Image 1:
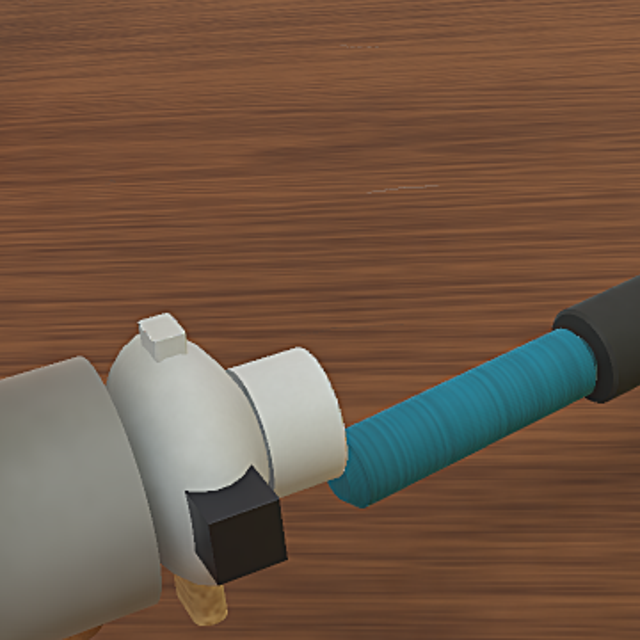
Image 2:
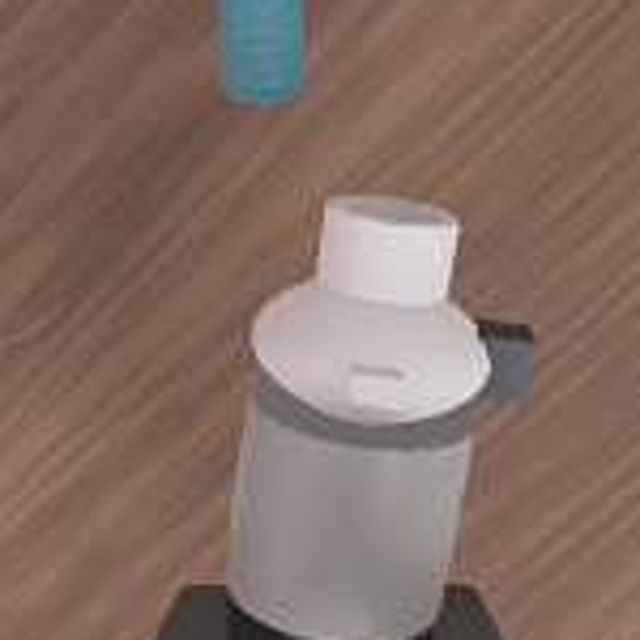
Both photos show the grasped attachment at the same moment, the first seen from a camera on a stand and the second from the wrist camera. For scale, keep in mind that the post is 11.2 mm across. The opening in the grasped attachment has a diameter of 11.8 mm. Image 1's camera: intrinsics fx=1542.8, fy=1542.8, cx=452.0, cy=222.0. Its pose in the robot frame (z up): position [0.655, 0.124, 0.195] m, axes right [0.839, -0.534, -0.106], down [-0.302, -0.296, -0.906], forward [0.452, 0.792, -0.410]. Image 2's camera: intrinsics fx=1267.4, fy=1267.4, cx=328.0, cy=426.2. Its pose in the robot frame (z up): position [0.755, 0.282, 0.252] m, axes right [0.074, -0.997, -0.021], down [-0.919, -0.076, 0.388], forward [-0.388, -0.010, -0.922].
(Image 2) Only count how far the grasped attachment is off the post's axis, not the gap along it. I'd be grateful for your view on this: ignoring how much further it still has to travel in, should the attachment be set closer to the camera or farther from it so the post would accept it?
farther
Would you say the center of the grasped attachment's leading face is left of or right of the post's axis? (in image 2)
right
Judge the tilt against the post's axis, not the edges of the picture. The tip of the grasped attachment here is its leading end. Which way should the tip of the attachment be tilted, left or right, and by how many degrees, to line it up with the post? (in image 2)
Left, 7.9 degrees
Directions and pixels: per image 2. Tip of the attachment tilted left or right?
Right
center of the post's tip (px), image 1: (336, 477)
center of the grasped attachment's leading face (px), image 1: (319, 411)
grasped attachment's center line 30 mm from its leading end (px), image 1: (78, 492)
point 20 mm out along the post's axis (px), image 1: (209, 538)
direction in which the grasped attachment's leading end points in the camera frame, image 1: [0.87, -0.25, 0.41]
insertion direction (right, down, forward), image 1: [0.80, -0.32, 0.51]
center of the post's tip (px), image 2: (262, 99)
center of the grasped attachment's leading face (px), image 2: (393, 210)
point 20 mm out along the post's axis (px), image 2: (265, 243)
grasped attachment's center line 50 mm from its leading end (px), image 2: (336, 571)
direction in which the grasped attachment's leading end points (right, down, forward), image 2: [0.14, -0.92, -0.36]
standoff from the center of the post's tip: 10 mm
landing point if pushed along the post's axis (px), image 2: (394, 128)
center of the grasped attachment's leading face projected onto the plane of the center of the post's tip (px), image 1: (385, 381)
